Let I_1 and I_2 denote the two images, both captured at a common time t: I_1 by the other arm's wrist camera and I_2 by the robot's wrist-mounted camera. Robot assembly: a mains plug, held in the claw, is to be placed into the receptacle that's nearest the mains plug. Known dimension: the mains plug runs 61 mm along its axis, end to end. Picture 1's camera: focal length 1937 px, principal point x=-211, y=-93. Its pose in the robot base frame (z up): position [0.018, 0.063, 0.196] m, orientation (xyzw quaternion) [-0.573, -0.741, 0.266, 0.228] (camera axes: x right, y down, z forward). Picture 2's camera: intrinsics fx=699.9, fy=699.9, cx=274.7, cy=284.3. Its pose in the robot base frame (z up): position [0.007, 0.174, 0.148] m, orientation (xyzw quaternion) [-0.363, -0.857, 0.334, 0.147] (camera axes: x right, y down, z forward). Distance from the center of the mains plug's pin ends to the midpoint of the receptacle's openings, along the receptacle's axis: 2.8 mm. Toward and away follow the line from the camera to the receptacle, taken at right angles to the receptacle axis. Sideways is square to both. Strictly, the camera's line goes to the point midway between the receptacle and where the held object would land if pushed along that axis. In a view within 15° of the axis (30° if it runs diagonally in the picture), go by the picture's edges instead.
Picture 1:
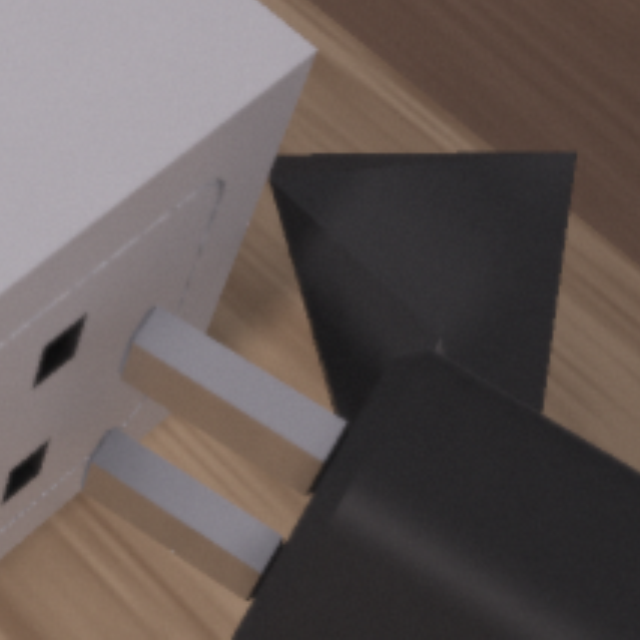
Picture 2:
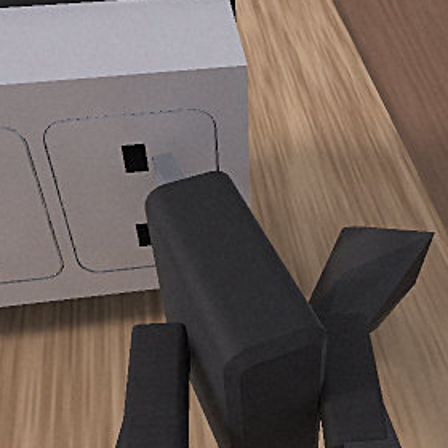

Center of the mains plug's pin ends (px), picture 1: x=112, y=400
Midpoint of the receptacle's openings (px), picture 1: x=41, y=415
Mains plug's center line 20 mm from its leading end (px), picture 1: x=328, y=539
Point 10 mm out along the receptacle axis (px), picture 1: x=128, y=504
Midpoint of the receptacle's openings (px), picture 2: x=142, y=198
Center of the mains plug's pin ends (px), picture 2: x=168, y=204
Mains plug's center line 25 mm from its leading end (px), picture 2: x=207, y=280
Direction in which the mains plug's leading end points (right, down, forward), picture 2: [-0.40, -0.68, 0.62]
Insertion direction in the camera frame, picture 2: [-0.17, -0.72, 0.67]
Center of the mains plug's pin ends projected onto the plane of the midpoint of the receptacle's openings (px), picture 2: x=167, y=196
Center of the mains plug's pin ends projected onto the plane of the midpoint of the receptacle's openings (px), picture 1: x=88, y=377
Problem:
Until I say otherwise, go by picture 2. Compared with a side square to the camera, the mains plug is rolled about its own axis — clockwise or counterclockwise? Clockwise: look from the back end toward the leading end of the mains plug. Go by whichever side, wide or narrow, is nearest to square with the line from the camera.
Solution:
Clockwise
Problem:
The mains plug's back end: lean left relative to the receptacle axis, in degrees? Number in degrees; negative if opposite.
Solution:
-14
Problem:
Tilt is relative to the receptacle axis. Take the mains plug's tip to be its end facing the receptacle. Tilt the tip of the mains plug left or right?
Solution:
Right
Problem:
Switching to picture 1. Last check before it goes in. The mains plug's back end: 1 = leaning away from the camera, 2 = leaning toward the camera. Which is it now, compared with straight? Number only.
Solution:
1
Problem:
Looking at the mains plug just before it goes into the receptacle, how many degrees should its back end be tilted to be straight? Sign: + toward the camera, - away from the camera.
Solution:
+6°
